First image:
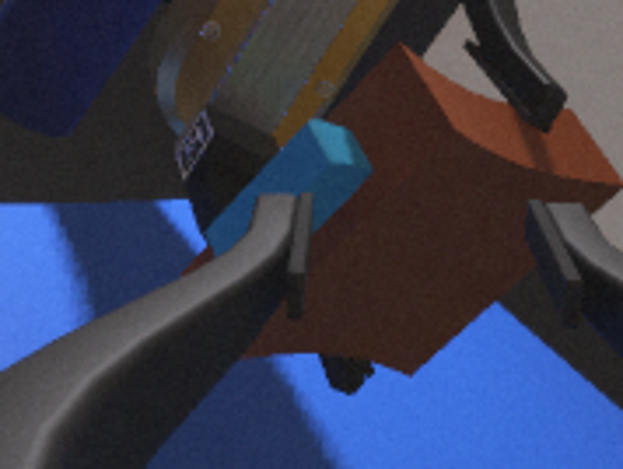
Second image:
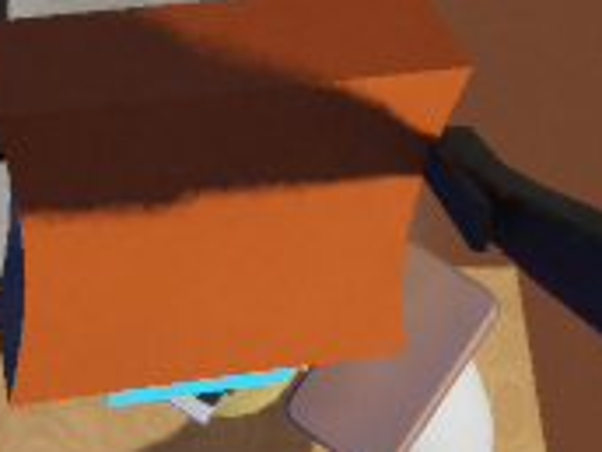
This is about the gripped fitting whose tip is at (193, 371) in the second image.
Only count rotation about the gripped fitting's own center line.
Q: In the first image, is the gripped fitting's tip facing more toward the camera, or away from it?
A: toward
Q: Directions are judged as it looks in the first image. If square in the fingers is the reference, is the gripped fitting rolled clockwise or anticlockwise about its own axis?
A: clockwise
